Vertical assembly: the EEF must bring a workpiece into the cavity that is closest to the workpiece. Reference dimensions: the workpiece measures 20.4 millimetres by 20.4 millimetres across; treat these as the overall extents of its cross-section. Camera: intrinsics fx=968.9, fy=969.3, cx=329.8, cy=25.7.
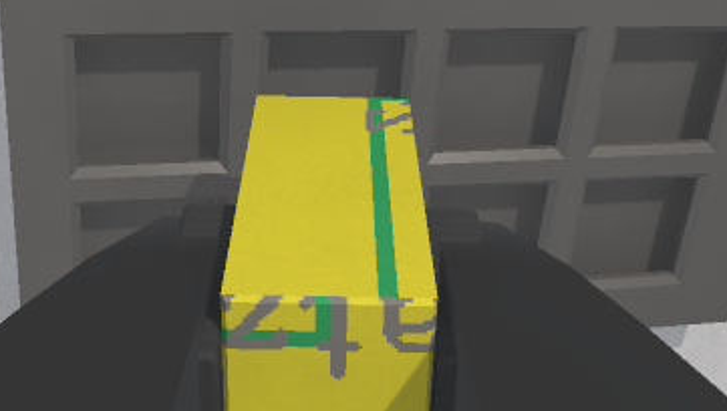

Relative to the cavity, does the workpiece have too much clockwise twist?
No.
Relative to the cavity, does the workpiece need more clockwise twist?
Yes.
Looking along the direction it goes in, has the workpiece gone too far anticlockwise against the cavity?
Yes
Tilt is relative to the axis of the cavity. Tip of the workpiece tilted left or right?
Right
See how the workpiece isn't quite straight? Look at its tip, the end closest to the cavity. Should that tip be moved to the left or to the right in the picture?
Left
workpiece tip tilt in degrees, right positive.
10
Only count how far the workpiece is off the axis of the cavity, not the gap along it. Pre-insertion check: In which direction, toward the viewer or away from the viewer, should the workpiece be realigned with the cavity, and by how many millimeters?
Away from the viewer, 1.4 mm
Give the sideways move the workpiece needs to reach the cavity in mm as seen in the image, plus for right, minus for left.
+3.6 mm
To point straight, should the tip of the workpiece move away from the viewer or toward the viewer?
toward
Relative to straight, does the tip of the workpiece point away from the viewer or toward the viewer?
away
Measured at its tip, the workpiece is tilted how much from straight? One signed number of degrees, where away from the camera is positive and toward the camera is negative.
+6°
